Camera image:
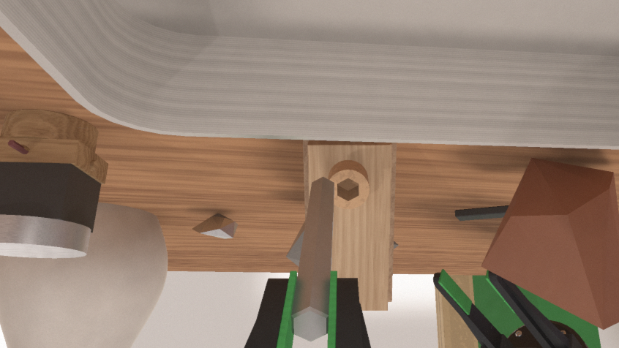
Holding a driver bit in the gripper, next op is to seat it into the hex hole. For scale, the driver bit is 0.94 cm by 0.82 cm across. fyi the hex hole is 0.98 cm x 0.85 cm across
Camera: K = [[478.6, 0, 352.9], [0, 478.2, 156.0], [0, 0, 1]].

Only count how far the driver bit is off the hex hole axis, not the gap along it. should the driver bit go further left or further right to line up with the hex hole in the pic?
further right

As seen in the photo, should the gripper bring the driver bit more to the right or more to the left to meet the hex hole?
It should bring it more to the right.

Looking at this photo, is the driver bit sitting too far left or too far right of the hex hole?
It's sitting too far left.

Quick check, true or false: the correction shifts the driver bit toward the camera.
False

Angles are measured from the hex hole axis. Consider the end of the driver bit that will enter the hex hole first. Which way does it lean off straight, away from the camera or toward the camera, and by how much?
Toward the camera, 2°

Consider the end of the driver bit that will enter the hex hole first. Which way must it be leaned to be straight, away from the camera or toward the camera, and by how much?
Away from the camera, 2°

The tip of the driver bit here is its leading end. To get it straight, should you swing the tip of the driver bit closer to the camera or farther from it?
farther
